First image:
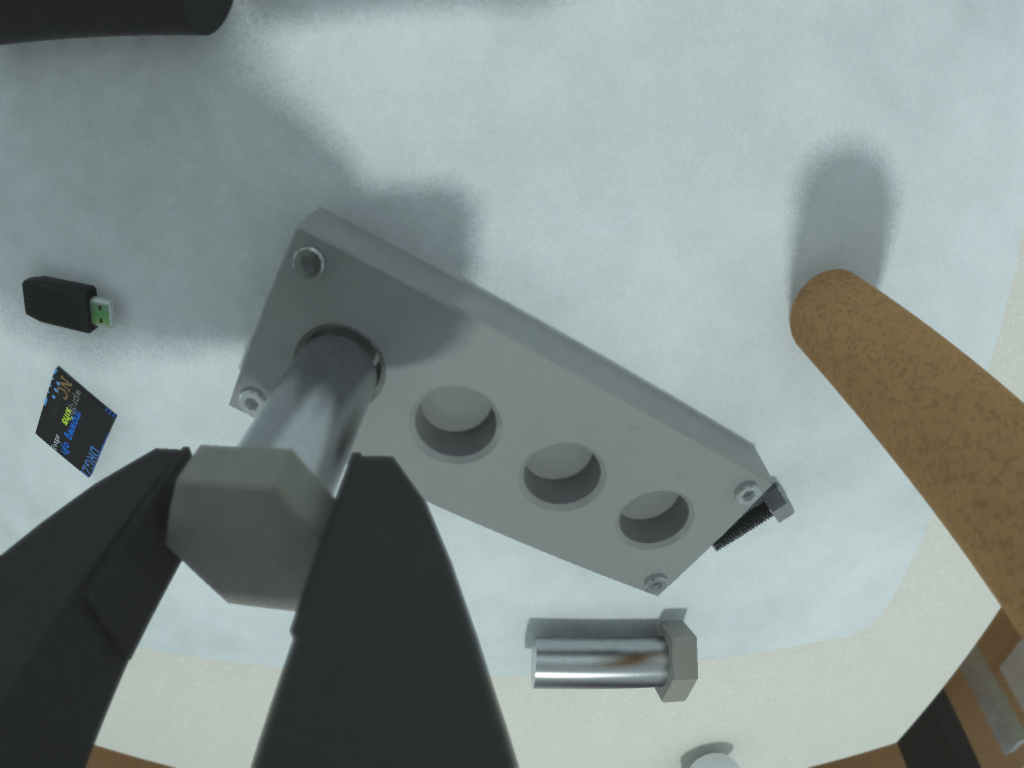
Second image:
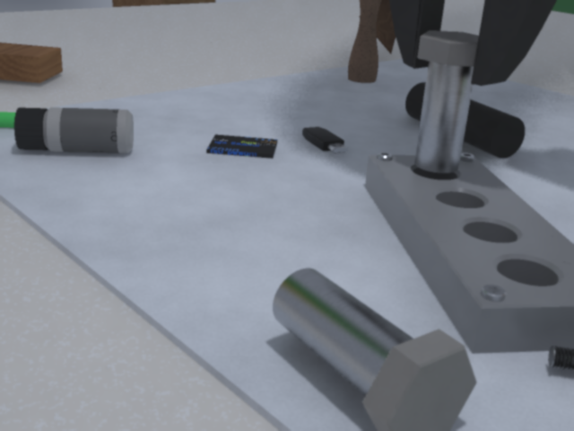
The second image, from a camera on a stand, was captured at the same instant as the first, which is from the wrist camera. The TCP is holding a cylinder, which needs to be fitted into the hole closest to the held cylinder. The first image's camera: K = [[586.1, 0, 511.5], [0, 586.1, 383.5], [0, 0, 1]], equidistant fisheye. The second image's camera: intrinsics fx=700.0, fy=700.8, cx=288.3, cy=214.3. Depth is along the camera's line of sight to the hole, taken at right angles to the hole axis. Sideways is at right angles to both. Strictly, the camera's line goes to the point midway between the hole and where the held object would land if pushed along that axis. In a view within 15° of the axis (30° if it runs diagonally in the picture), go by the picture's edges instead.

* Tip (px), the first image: (335, 374)
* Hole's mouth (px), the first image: (338, 368)
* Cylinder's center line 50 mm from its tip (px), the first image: (249, 547)
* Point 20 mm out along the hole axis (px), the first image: (311, 420)
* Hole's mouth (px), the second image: (435, 171)
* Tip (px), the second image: (436, 165)
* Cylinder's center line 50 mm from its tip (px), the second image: (456, 40)
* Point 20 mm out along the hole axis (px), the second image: (443, 123)
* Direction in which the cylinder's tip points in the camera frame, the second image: [-0.06, 0.91, 0.41]
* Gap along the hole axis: 3 mm
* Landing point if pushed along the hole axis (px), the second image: (435, 171)
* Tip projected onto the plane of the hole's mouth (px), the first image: (338, 368)
